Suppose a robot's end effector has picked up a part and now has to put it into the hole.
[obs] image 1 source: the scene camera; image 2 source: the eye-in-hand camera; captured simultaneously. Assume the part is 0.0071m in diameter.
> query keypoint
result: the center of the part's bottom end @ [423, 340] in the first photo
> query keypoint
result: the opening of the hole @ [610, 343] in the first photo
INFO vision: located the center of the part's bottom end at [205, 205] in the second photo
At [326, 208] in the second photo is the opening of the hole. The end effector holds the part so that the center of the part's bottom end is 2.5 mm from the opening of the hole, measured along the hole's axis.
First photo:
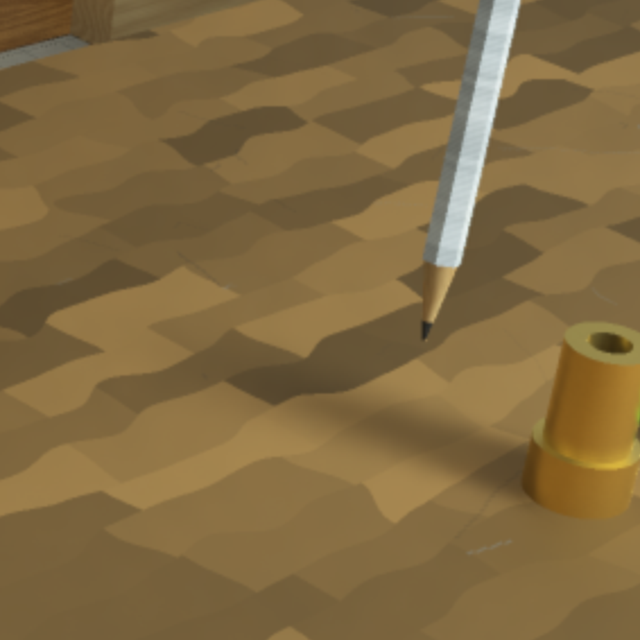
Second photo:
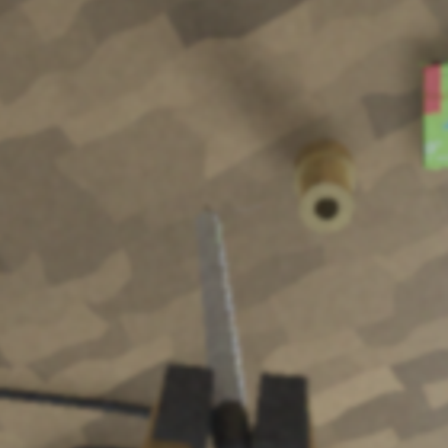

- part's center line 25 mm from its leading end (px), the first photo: [453, 207]
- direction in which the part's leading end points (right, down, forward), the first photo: [-0.16, 0.93, 0.34]
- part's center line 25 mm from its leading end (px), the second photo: [208, 230]
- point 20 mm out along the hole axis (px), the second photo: [328, 238]
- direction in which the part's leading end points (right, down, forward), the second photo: [-0.05, -0.45, 0.89]
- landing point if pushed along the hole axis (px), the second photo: [206, 202]
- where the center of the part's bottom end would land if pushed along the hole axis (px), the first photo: [421, 352]
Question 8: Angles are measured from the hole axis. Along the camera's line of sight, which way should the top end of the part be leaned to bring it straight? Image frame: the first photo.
Toward the camera
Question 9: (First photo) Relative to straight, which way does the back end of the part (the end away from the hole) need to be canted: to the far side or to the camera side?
Camera side
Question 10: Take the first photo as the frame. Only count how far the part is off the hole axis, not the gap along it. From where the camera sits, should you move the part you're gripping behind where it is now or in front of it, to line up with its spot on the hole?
Behind
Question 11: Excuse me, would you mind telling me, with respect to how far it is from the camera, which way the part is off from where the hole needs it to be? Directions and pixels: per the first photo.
Too near the camera
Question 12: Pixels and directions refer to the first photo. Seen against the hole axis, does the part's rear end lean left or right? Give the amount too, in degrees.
1 deg right
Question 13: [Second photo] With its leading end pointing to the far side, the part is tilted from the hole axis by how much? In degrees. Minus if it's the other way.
10
